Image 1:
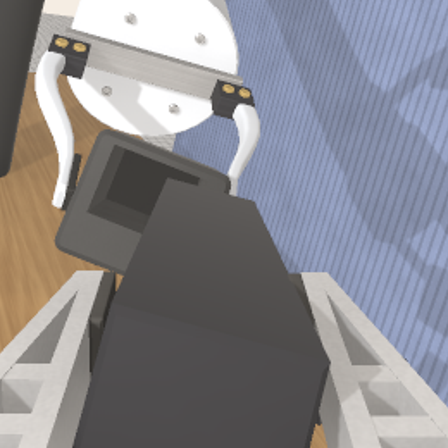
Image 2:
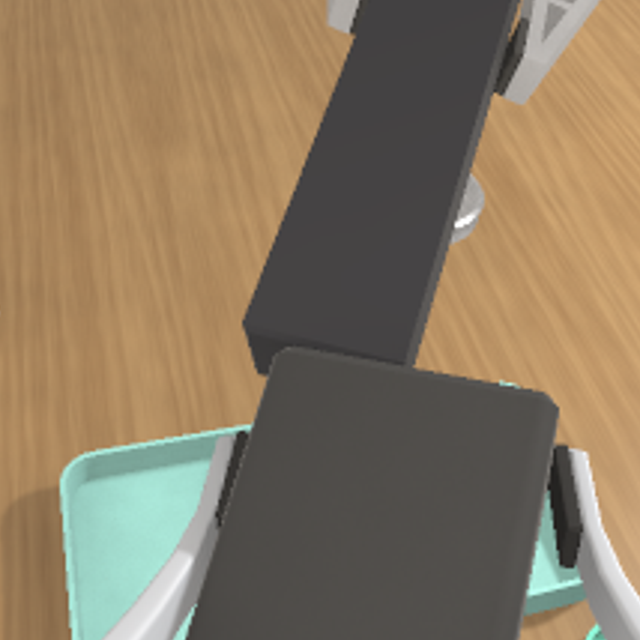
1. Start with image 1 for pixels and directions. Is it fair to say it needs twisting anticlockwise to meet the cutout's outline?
No

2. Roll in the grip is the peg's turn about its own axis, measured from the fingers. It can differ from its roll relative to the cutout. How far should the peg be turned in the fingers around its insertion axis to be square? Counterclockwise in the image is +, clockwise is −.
14°

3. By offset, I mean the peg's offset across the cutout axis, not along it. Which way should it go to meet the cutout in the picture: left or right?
Left

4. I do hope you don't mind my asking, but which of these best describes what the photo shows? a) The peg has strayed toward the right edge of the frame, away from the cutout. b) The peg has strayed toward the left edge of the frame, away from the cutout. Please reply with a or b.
a

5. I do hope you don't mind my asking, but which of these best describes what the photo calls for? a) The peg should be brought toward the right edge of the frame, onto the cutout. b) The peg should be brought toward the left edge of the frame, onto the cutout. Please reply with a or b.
b

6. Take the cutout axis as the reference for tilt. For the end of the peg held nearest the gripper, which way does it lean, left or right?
left

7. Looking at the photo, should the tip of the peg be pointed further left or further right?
It should be pointed further left.

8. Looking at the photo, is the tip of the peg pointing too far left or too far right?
It's pointing too far right.

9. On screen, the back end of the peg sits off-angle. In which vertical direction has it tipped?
Down

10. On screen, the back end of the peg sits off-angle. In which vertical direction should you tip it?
Up

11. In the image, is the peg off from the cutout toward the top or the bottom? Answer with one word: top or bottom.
bottom
